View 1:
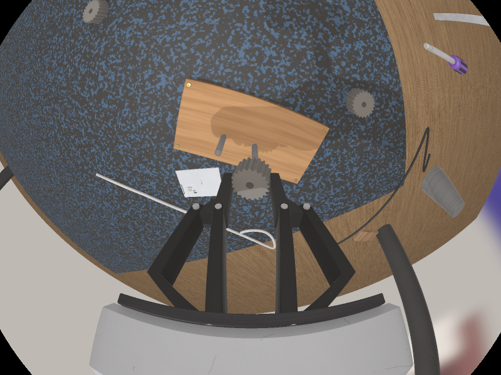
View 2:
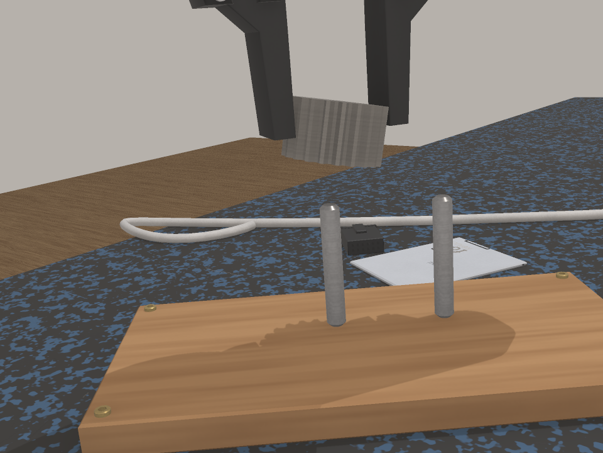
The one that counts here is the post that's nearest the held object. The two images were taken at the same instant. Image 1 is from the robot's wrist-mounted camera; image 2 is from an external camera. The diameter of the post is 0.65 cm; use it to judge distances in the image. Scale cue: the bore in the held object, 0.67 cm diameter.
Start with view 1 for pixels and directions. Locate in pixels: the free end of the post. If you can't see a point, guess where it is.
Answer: [255, 164]
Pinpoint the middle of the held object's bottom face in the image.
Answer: [254, 172]
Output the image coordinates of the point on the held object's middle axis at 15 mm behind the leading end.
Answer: [250, 182]
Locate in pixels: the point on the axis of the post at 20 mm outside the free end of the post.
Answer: [255, 176]
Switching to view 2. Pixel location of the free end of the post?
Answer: [329, 204]
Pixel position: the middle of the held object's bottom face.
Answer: [331, 159]
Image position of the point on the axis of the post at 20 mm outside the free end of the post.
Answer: [325, 143]
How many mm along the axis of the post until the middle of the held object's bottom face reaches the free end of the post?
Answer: 14.6 mm
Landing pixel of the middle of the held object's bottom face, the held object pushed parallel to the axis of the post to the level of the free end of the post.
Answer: [333, 204]
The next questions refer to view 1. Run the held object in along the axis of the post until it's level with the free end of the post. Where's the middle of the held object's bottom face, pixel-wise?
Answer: [253, 164]
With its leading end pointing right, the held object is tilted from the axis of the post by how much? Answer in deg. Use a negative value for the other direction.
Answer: 11
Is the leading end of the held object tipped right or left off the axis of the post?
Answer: Right
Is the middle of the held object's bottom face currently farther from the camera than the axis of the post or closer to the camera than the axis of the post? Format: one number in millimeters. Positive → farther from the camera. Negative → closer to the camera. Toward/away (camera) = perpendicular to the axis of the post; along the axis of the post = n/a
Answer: -0.5
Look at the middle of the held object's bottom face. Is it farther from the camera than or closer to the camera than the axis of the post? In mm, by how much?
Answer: Closer, 0.5 mm
